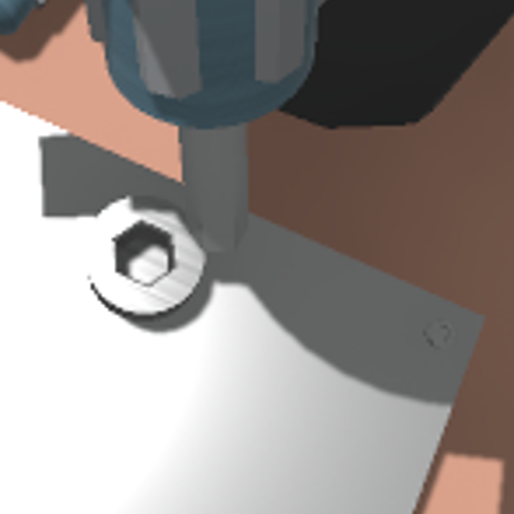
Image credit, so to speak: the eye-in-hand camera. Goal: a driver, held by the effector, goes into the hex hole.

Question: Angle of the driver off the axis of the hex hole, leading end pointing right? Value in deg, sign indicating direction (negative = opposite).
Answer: 6

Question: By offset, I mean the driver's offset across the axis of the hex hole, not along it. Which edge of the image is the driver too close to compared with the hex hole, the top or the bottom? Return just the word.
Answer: top

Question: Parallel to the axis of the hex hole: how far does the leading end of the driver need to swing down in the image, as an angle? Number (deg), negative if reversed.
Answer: -20

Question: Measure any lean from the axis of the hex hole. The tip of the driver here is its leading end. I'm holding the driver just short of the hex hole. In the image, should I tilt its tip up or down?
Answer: Up

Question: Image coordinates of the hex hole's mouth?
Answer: [144, 253]

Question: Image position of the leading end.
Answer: [217, 231]

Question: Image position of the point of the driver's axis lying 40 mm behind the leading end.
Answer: [209, 61]

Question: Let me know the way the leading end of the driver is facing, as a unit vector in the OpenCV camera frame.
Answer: [0.16, 0.60, 0.79]

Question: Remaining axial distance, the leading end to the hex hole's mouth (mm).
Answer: Can't tell exactly from nearly end-on: roughly 0 to 6 mm. A look from the side would settle it.

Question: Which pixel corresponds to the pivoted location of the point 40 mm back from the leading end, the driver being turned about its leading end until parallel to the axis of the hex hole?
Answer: [250, 163]

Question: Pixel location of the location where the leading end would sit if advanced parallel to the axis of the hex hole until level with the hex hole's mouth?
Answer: [216, 234]
